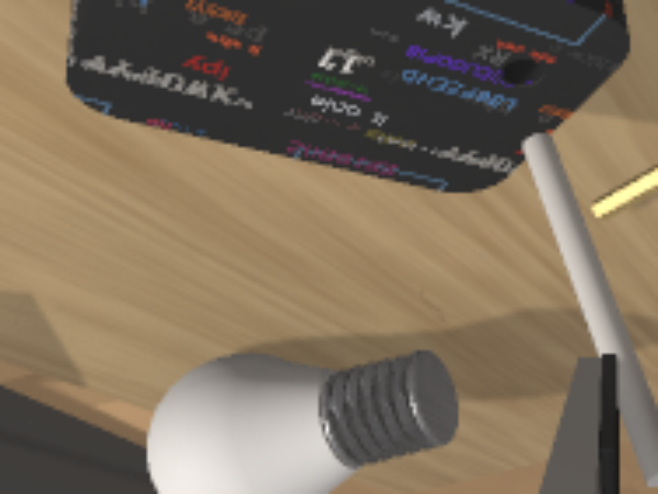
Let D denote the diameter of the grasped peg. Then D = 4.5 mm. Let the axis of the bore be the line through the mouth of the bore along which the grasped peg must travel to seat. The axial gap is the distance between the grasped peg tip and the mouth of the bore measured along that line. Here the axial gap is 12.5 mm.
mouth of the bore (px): (523, 73)
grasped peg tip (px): (538, 143)
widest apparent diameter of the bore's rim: 42 px
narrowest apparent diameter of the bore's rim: 26 px
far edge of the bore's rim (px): (524, 85)
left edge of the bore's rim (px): (502, 75)
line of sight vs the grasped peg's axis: 51°
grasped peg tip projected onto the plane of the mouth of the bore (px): (529, 73)
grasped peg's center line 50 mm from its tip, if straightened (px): (578, 479)
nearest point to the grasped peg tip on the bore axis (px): (531, 144)
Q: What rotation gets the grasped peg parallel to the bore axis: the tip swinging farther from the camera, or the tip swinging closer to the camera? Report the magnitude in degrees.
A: closer, 7°
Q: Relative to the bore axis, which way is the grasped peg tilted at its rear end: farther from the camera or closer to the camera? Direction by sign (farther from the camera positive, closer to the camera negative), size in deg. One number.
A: -7
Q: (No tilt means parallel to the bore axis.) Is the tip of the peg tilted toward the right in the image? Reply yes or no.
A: no
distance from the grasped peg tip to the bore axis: 0.9 mm
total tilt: 13°
